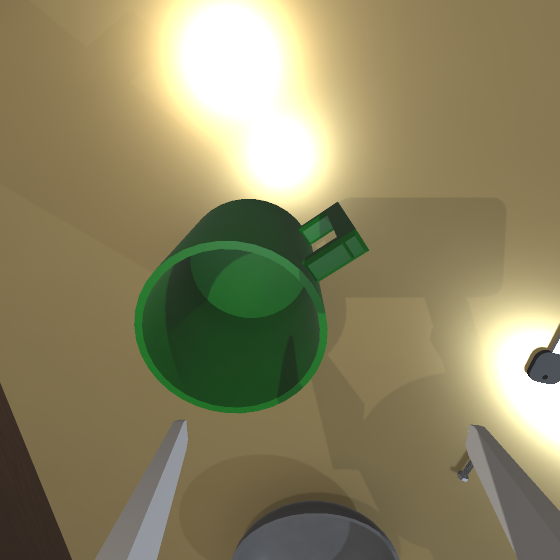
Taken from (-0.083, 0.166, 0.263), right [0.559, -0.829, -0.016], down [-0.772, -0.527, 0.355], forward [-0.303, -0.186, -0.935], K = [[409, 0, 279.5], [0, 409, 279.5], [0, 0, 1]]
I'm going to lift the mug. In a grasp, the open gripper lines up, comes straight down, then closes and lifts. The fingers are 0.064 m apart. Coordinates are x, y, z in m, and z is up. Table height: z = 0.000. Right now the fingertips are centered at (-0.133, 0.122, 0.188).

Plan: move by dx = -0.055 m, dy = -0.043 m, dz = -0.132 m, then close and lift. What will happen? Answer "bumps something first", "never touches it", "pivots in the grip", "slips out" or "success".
bumps something first

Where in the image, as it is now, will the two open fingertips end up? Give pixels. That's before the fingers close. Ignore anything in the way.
(256, 370) and (364, 371)

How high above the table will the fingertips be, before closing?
0.056 m

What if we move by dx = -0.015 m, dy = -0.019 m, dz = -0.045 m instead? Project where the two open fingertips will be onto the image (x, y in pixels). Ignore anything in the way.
(241, 393) and (423, 396)

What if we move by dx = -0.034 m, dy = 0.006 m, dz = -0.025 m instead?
(133, 435) and (340, 439)
